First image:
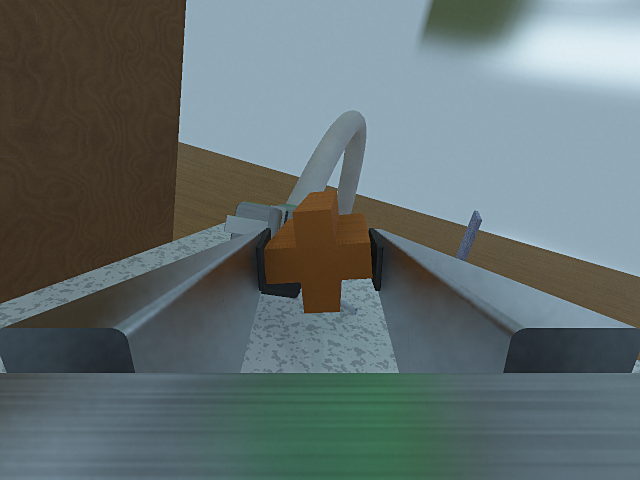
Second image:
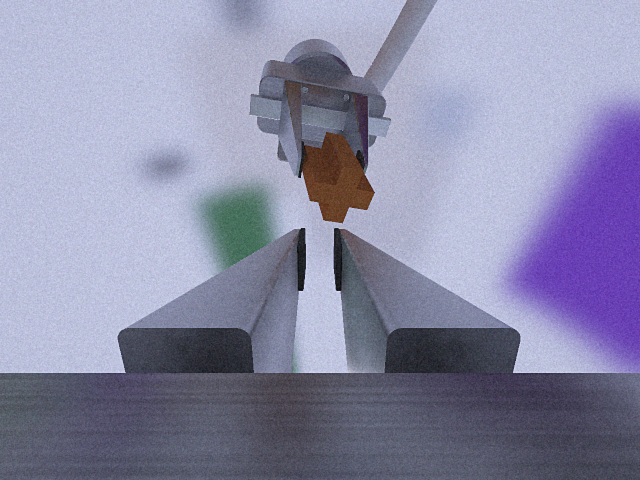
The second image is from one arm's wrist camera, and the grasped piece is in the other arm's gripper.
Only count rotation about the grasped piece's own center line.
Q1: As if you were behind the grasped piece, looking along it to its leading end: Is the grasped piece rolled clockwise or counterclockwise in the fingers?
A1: Counterclockwise
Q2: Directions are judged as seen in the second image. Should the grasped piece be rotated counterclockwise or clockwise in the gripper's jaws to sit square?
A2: Counterclockwise
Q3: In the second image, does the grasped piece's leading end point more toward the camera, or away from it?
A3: Toward
